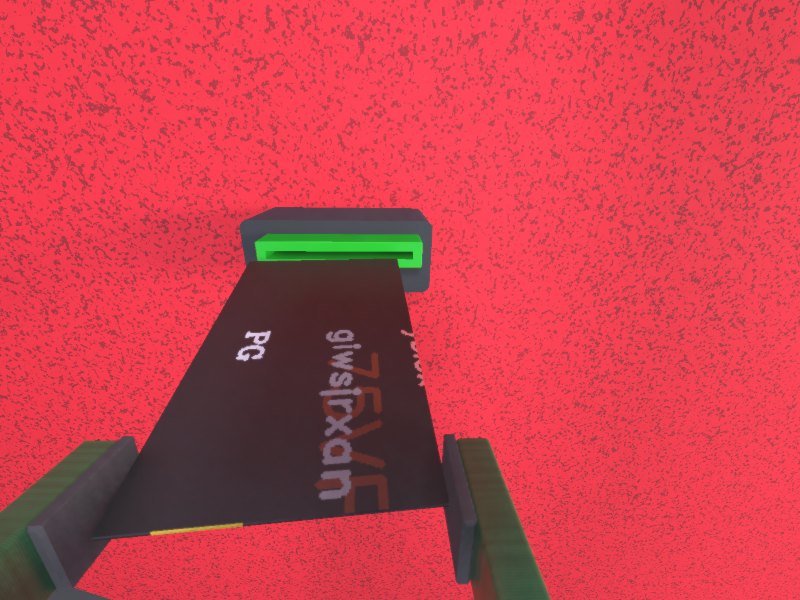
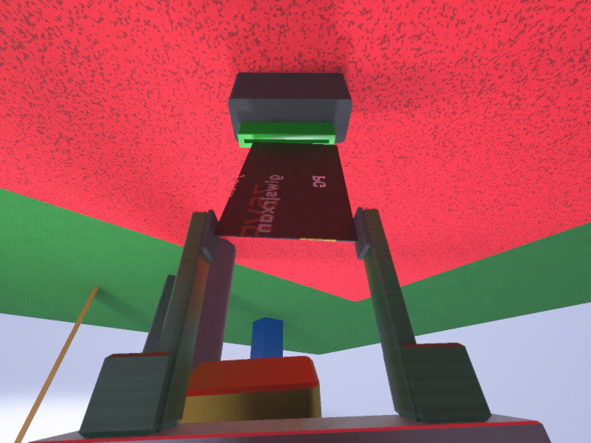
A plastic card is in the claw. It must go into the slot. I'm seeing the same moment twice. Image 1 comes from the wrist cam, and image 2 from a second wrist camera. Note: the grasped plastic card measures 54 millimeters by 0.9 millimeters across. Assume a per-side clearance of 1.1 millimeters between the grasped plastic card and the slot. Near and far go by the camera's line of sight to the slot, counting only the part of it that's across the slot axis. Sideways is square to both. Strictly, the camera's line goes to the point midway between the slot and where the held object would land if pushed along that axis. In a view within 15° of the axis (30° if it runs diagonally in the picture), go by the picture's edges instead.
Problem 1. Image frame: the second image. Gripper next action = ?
Swing the plastic card's tail end 3° to the right and 12° further from the camera, pivoting on its tip. Shift the plastic card 5.1 mm to the left and 0.9 mm further from the camera. Then guide it straight in.
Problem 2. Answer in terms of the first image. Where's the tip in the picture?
(325, 260)
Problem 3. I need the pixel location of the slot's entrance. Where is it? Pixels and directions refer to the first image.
(340, 255)
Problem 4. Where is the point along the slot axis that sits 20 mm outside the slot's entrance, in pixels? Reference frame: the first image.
(332, 271)
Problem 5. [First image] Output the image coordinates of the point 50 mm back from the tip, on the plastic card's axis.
(308, 356)
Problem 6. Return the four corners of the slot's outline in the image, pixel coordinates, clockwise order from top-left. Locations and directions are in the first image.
(265, 251), (413, 251), (412, 259), (266, 258)
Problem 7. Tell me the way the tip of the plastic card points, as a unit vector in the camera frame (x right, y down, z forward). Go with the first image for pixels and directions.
[-0.10, -0.56, 0.82]
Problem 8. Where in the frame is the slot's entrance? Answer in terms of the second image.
(286, 141)
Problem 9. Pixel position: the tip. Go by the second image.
(294, 143)
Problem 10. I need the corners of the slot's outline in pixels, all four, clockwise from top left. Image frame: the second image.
(243, 139), (329, 139), (329, 143), (244, 143)
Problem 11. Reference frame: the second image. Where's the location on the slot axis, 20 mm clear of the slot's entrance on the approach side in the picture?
(286, 160)
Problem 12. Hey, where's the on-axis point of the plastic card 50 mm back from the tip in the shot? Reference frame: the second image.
(290, 185)
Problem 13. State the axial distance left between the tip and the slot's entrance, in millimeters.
3.9 mm
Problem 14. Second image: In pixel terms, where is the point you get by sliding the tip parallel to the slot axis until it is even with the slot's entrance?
(294, 140)
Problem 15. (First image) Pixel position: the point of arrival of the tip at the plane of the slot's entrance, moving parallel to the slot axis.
(326, 257)
